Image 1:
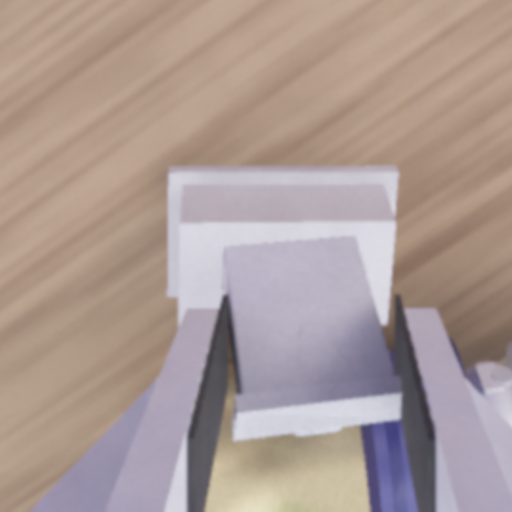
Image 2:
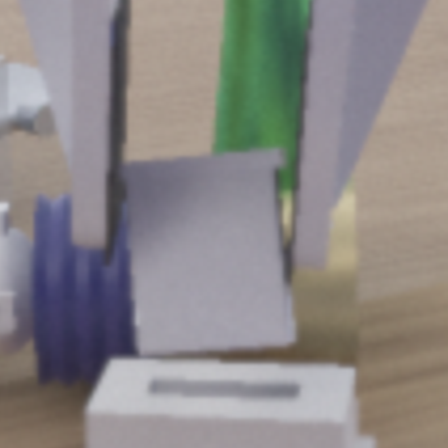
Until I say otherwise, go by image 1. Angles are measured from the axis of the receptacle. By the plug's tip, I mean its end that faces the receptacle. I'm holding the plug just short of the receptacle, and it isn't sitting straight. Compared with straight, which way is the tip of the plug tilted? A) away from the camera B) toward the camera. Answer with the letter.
B
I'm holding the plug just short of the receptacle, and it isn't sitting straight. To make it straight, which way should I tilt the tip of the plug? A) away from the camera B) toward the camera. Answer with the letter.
A
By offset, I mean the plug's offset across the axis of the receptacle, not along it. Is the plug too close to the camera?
Yes.
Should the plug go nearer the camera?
No
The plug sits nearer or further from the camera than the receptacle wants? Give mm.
Nearer, 9.8 mm.
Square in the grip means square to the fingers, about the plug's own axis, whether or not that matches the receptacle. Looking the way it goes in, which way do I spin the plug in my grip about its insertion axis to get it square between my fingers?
Counterclockwise
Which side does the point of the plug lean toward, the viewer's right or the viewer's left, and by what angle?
The viewer's left, 4°
